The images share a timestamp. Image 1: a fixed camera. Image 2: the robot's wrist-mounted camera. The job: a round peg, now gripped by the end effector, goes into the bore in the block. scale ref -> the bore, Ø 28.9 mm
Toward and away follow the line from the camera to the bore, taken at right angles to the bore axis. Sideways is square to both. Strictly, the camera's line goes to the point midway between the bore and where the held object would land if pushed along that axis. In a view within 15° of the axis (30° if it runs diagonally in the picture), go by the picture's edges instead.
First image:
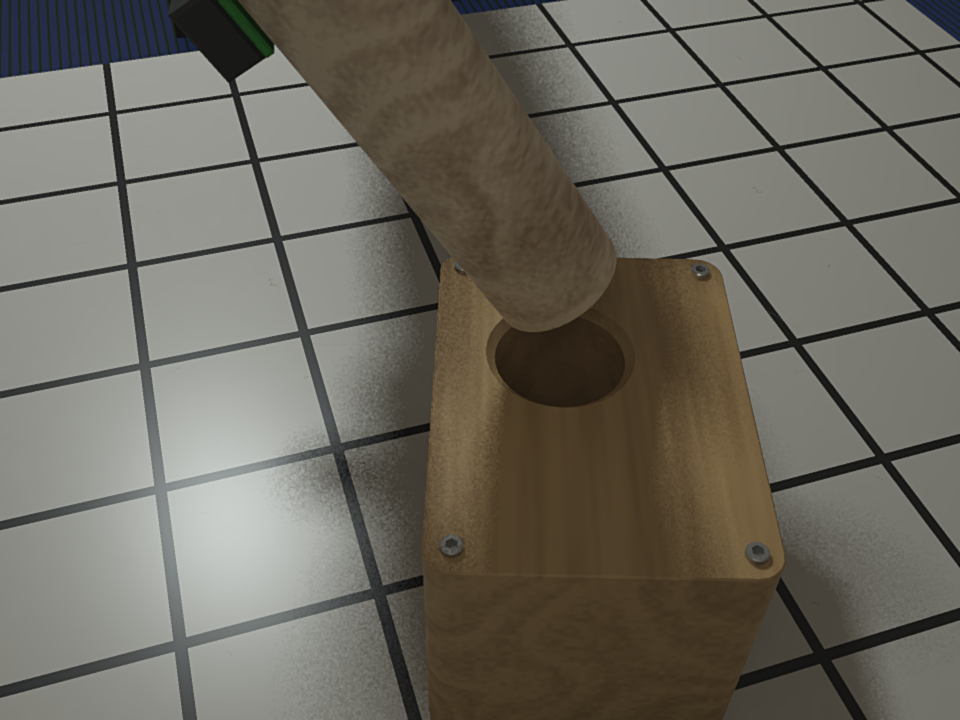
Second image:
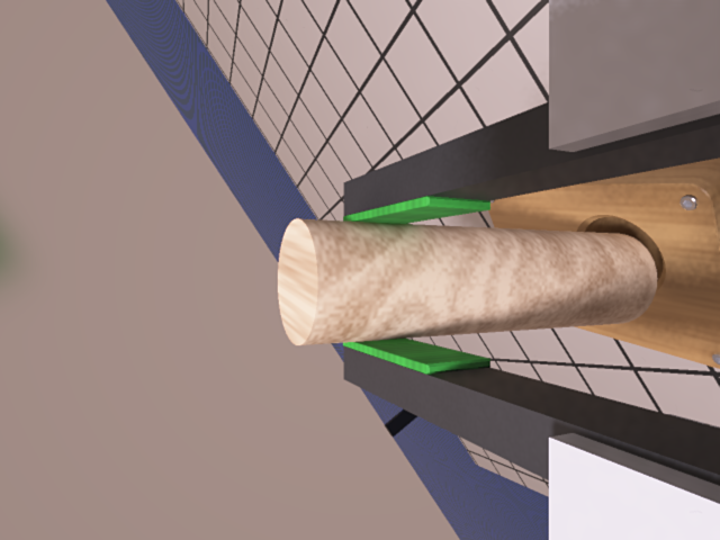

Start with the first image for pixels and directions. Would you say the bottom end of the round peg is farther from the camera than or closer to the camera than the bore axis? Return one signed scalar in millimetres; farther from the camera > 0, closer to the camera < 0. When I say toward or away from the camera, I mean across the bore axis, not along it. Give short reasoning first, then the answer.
The first image: tip at (556, 278), bore at (560, 352)
The second image: tip at (613, 278), bore at (617, 256)
Let g be the gap along the axis, d the offset away from the first image's camera, and s the offset to the right in the first image
s ≈ -2.4 mm
In the first image it looks 15.7 mm out along the axis: 0.71 g + 0.7 d + 0.01 s = 15.7
In the second image it looks 5.5 mm out along the axis: 0.75 g - 0.46 d + 0.48 s = 5.5
Solving: g = 14.0 mm, d = 8.3 mm
So: 8.3

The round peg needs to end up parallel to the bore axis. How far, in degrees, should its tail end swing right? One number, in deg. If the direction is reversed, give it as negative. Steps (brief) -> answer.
Tip at (556, 278)
50 mm back along its center line: (430, 110)
If it were straight, that would be at (575, 70)
The difference has a component of 141.6 px left
At about 5.44 px/mm, that's 141.6 / 5.44 = 26.0 mm
Its tail end leans asin(26.0 / 50) = 31° that way, so its tip points right
So: 31

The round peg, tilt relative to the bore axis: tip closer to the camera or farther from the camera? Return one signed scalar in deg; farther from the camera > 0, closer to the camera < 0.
7

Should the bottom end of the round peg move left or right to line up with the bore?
right
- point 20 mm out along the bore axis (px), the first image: (567, 283)
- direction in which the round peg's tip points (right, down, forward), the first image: [0.52, 0.57, 0.64]
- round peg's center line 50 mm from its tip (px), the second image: (489, 279)
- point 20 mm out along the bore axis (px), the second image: (580, 288)
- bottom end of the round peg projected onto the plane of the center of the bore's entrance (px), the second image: (639, 255)
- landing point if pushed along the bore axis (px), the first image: (552, 325)
